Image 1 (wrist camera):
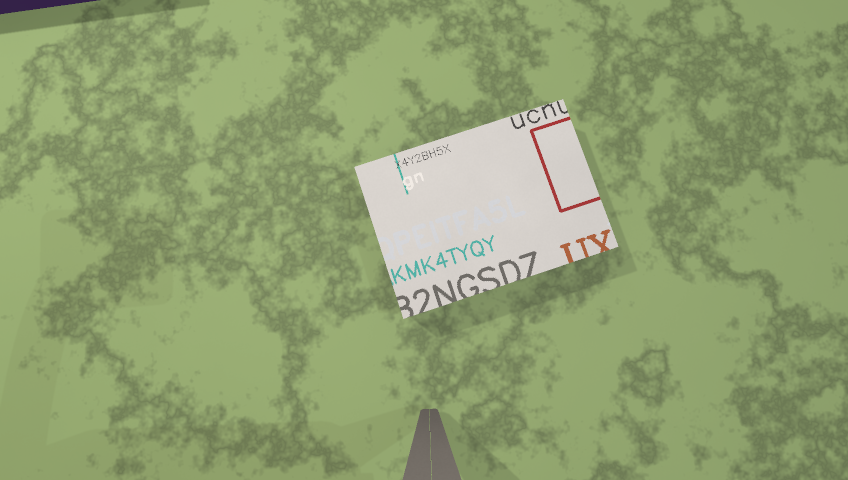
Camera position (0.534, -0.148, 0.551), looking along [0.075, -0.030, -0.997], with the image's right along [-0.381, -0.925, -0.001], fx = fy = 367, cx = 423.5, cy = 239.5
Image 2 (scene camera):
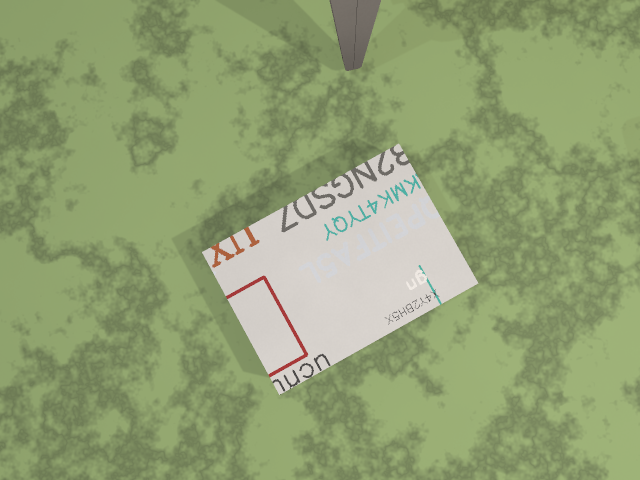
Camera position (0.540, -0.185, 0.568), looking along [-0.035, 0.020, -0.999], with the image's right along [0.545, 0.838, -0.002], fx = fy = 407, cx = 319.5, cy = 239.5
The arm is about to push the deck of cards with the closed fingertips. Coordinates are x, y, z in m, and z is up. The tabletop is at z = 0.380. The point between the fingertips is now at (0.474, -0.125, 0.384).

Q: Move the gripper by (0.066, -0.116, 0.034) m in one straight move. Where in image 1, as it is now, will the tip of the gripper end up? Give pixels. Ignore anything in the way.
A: (653, 155)

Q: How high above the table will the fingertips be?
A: 0.039 m

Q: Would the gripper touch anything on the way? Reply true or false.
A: false
